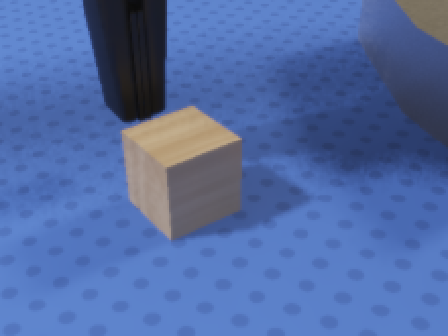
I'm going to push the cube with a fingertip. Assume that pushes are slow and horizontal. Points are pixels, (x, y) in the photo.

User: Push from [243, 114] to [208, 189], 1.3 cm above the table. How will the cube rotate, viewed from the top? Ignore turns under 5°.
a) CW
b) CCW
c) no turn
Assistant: a

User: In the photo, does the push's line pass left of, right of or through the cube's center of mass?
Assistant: Right of it

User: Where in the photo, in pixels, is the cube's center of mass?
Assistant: [182, 171]

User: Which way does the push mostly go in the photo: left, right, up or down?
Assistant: down
